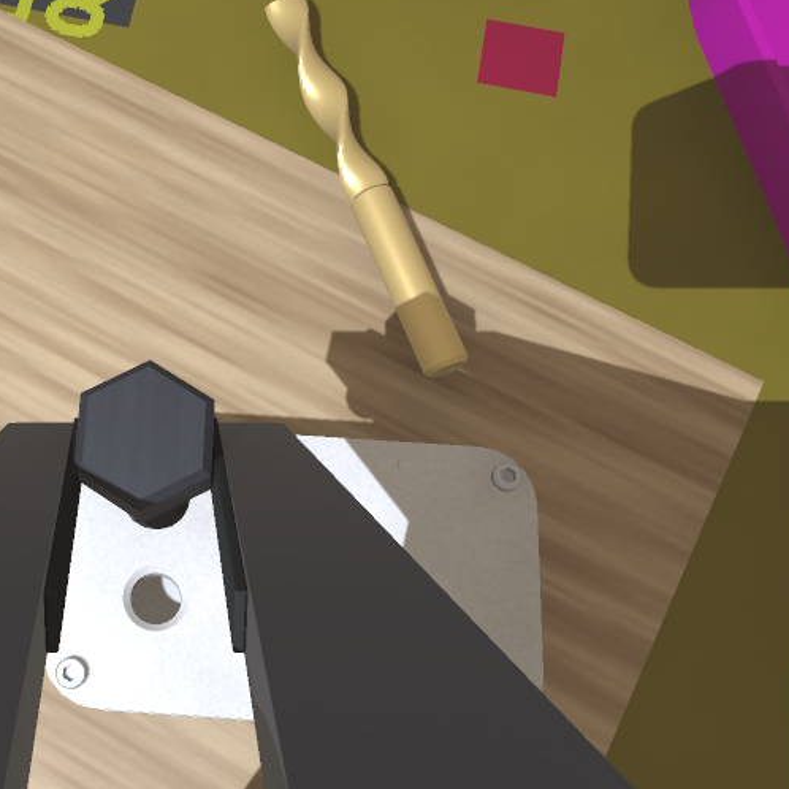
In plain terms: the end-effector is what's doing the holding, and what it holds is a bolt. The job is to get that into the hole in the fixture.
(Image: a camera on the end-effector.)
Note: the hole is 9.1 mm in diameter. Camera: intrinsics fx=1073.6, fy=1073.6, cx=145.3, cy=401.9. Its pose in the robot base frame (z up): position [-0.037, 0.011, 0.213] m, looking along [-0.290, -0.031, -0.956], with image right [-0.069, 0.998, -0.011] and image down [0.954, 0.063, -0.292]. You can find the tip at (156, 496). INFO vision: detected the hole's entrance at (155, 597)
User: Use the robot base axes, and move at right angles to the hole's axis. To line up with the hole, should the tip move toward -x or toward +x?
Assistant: +x
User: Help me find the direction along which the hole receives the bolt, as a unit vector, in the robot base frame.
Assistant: [0.00, 0.00, -1.00]
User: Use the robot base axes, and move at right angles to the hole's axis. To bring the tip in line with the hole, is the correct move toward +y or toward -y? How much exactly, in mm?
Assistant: 0.0 mm
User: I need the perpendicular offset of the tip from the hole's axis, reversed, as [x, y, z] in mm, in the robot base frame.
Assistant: [3.5, 0.0, 0.0]
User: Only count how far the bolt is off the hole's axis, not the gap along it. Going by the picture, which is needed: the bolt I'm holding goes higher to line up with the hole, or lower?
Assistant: lower
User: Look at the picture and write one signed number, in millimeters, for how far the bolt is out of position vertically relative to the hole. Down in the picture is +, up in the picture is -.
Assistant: -3.5 mm
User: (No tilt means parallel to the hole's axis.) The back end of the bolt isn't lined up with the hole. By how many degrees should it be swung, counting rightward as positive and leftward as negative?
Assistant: +2°
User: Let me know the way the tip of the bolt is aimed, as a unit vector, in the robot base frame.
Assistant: [0.00, 0.04, -1.00]
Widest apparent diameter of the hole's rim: 52 px
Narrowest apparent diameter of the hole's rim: 51 px
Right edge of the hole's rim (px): (181, 597)
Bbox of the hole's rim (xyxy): [130, 571, 181, 623]
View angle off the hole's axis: 7°
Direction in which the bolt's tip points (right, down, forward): [0.05, 0.29, 0.96]
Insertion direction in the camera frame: [0.01, 0.29, 0.96]
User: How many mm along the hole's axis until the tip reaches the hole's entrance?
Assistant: Can't tell exactly when looking along the axis: probably 56 to 77 mm. A look from the side would settle it.
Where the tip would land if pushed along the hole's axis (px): (157, 577)
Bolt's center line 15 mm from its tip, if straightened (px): (156, 466)
